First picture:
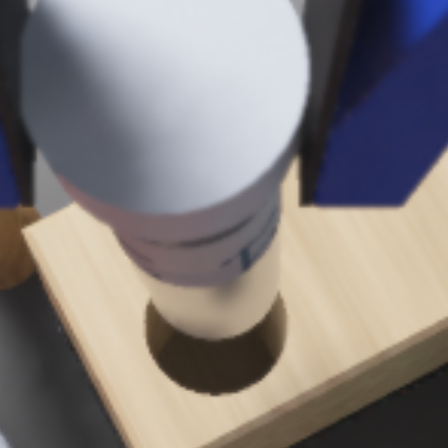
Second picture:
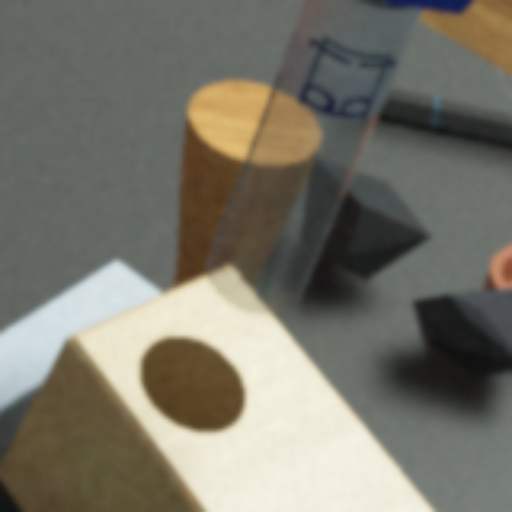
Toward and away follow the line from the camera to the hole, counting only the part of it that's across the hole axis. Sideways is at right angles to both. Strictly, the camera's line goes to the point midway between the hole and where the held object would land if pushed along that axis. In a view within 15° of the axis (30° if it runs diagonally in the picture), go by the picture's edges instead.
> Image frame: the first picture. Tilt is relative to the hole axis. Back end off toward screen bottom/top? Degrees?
Toward screen bottom, 5°
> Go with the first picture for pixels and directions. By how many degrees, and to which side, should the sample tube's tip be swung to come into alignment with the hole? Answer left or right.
2 degrees, left
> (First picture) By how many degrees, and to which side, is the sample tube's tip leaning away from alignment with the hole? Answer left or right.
2 degrees, right
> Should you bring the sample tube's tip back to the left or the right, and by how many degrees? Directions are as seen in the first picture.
The left, 2°
